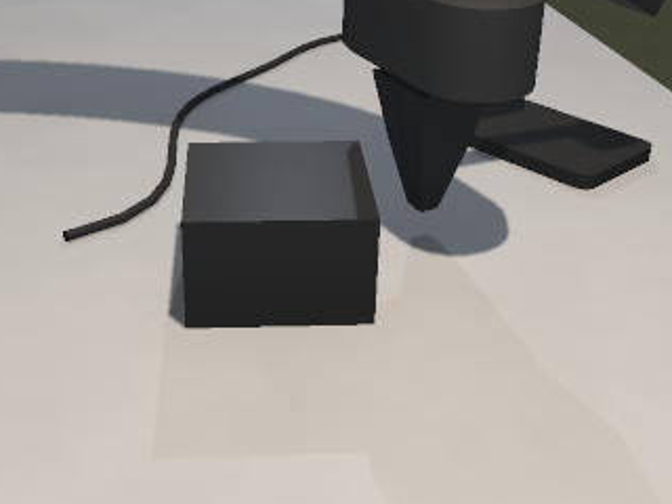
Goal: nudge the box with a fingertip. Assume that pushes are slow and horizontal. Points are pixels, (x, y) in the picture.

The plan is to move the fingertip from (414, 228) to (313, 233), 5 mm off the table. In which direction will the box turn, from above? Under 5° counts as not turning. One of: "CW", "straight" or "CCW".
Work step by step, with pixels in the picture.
In the picture, it goes mostly left.
The center of mass is at (277, 229). Projected to the push's height, it's at (277, 268).
The push's line passes above the center of mass.
Pushing left, above the center of mass, turns it counterclockwise.
Answer: CCW
